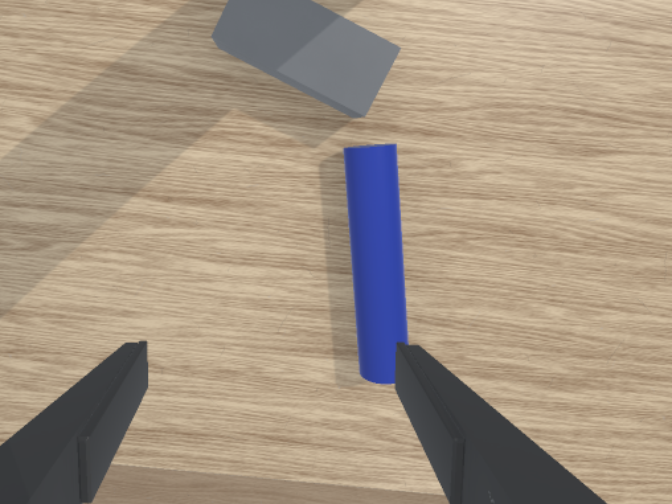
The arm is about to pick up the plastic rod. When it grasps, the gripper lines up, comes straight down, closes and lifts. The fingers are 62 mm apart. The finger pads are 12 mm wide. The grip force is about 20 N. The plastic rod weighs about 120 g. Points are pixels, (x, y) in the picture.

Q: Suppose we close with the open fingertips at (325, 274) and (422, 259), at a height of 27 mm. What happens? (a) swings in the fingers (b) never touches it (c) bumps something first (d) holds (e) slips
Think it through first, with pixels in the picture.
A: Way in: clear.
The fingers overlap it by 6 mm from their tips.
They meet a corner or a slope.
That's too steep for friction to hold.
Answer: e
